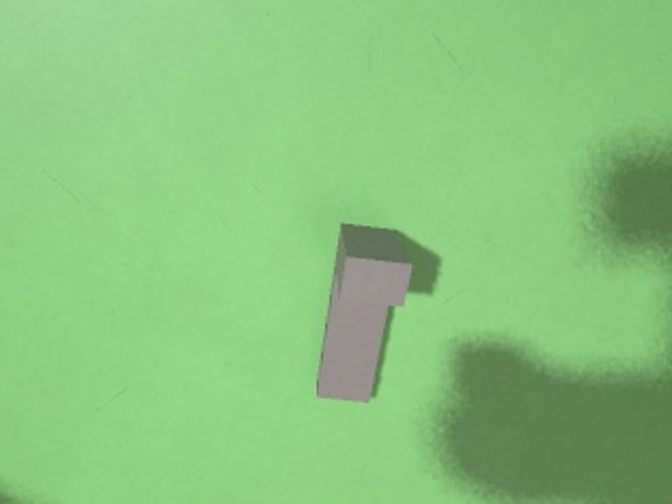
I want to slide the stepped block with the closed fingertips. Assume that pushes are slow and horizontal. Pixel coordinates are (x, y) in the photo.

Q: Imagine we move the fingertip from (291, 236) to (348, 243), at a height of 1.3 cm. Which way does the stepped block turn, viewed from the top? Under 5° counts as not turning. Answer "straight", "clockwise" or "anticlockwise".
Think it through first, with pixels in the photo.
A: In the photo, it goes mostly right.
The center of mass is at (361, 299).
The push's line passes above the center of mass.
Pushing right, above the center of mass, turns it clockwise.
Answer: clockwise
